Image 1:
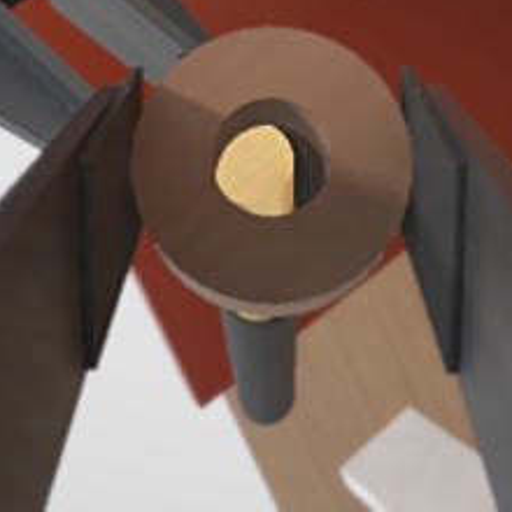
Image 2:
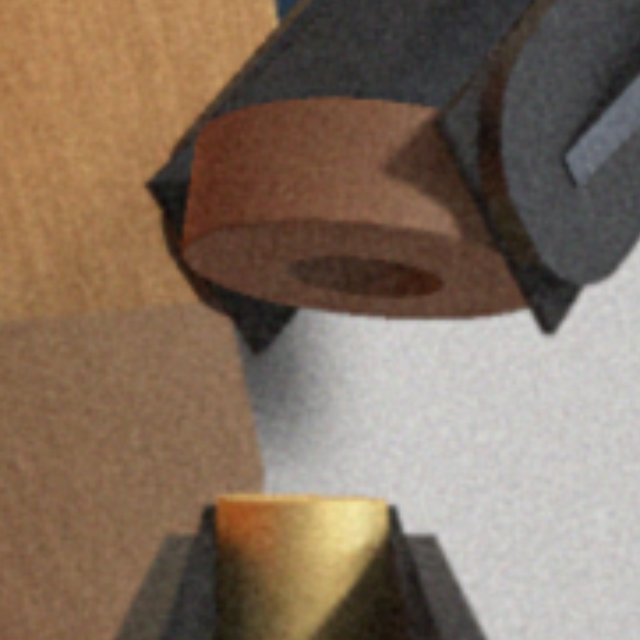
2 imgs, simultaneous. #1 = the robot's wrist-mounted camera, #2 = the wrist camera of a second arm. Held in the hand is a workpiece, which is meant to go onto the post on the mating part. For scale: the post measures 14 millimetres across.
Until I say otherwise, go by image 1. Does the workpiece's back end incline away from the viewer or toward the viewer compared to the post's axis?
toward
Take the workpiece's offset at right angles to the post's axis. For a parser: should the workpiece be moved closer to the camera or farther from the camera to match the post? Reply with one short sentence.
It should be moved farther from the camera.
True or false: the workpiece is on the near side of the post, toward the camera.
True
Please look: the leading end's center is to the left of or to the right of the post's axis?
right
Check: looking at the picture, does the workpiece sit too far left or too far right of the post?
Too far right
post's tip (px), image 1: [248, 160]
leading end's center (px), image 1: [271, 178]
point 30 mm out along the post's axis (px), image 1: [241, 60]
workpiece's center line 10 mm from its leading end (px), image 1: [271, 156]
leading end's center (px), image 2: [364, 278]
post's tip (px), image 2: [302, 498]
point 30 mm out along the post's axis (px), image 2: [308, 138]
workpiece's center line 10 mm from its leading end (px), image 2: [375, 174]
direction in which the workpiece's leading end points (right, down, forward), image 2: [-0.11, 0.97, -0.21]
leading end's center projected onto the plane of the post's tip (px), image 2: [362, 494]
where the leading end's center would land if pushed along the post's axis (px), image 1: [272, 233]
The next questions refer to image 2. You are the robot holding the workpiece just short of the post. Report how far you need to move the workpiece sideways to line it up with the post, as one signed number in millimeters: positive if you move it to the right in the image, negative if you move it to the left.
-5.2 mm
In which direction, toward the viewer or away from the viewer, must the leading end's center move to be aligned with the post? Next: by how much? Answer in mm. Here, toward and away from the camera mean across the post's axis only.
11.1 mm toward
